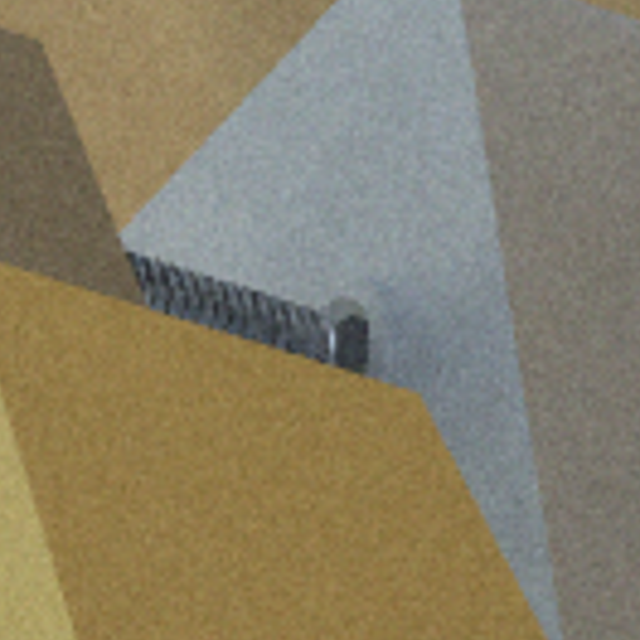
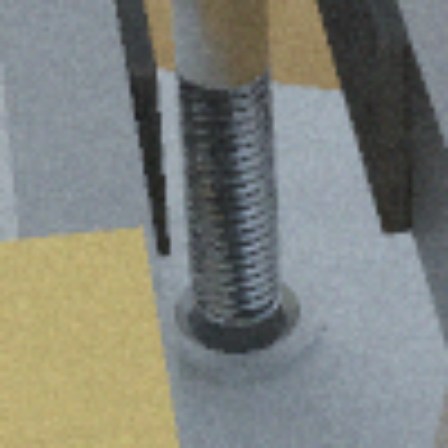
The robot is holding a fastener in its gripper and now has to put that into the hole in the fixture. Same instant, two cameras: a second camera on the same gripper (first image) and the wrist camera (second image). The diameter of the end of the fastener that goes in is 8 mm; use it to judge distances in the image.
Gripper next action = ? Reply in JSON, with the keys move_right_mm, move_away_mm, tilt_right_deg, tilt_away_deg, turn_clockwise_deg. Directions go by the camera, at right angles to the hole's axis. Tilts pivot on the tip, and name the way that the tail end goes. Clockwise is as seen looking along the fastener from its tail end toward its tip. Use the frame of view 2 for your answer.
{"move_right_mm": 0.0, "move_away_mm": 0.1, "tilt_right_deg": 0, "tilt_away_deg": 0, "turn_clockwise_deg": 0}
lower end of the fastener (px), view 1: (310, 361)
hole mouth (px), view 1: (327, 365)
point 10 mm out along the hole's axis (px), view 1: (211, 329)
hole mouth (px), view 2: (236, 310)
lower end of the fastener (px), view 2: (236, 297)
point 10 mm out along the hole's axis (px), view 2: (231, 221)
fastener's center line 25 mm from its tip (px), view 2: (223, 65)
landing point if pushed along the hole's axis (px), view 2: (236, 311)
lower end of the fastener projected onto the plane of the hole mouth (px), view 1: (328, 366)
